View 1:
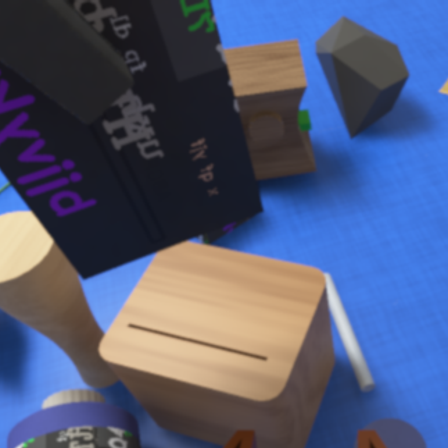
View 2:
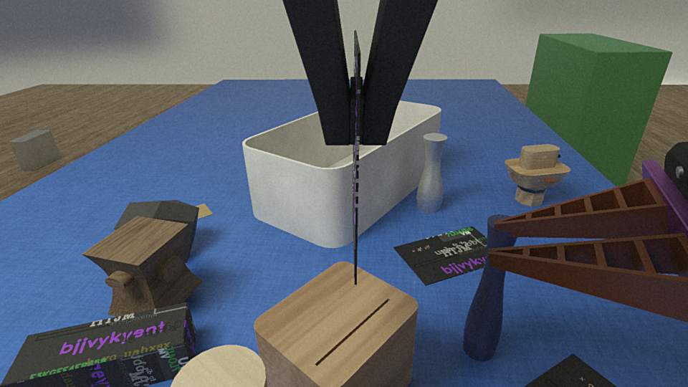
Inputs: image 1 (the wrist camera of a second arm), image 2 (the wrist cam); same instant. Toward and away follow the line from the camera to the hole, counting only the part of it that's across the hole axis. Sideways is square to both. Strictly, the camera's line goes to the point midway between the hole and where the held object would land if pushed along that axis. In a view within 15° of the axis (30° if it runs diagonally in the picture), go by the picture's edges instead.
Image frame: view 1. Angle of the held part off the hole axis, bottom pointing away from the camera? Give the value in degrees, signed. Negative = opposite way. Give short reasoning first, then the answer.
If it were straight, the held part would be seen about 46° from end-on
It's seen about 45° from end-on
Its top leans 46 - 45 = 1° toward the camera, so its bottom points away from the camera
Final answer: 1
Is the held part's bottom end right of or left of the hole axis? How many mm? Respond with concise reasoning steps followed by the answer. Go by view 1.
Bottom at (176, 244), hole at (195, 341)
Gap along the axis ≈ 46.0 mm
Pushed straight in, it lands at (215, 333)
Its miss has a component of 21.4 px right
Scale that way ≈ 2.89 px/mm
Offset = 21.4 / 2.89 = 7.4 mm
Final answer: right, 7.4 mm
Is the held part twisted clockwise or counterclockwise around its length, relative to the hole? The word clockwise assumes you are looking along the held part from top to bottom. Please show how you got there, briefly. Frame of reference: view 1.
Across its bottom, its midline runs from (88, 278) to (259, 212)
Matched to the hole, that would run from (99, 228) to (259, 261)
So it's rolled about 42° counterclockwise
Final answer: counterclockwise
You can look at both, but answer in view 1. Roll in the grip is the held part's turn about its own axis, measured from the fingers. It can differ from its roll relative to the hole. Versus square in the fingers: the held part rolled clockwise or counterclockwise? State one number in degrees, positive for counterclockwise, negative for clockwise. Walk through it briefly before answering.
Across its bottom, its midline runs from (88, 278) to (259, 212)
Square in the fingers, that would run from (88, 278) to (259, 212)
So it's rolled about 0°
Final answer: 0
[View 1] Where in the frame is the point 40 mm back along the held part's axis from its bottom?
(119, 125)
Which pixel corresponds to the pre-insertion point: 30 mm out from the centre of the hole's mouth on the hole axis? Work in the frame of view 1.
(168, 289)
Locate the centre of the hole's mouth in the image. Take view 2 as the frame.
(355, 329)
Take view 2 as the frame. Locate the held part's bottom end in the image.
(354, 243)
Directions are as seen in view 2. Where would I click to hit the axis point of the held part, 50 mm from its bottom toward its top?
(355, 139)
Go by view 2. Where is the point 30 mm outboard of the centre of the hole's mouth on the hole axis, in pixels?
(355, 281)
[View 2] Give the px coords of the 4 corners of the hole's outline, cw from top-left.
(316, 362), (387, 299), (389, 300), (318, 364)
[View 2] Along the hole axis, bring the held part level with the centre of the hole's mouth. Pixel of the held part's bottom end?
(355, 317)
